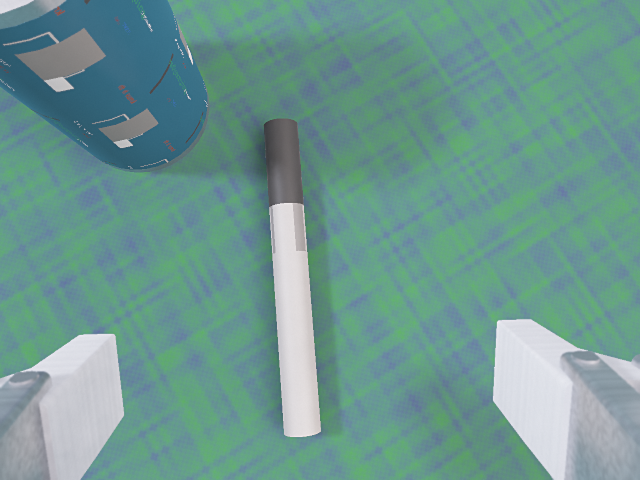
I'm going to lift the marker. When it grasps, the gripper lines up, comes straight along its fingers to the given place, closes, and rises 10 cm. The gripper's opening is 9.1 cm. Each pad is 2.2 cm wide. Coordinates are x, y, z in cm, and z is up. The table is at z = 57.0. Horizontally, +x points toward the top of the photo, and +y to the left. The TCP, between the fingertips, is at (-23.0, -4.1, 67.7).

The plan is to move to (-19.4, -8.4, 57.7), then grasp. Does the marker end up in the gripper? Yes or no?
No

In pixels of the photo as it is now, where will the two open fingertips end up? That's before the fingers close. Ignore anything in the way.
(303, 266) and (500, 260)

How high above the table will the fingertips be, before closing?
0.7 cm
